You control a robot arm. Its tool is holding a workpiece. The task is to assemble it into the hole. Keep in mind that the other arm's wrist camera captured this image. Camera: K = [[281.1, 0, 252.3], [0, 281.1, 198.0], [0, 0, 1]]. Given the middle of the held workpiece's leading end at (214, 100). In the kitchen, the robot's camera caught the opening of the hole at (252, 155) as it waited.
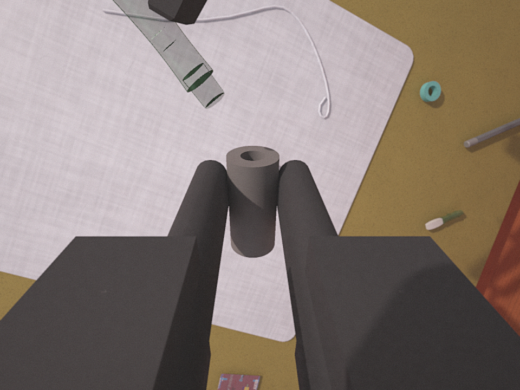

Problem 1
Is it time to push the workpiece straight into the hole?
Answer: Not yet. Swing the workpiece's rear end 33.8° right and 7.3° away from the camera, pivoting on its tip. Move the workpiece 11.2 mm right and 2.2 mm away from the camera. Then push it straight in.
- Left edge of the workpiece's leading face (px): (205, 107)
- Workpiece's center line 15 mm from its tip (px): (179, 53)
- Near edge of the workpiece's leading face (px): (215, 104)
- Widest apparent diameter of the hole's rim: 25 px
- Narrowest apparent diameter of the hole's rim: 10 px
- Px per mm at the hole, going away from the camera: 1.2

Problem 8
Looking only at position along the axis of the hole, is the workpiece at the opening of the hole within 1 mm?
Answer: No
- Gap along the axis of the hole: 18.5 mm
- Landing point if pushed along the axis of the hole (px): (218, 159)
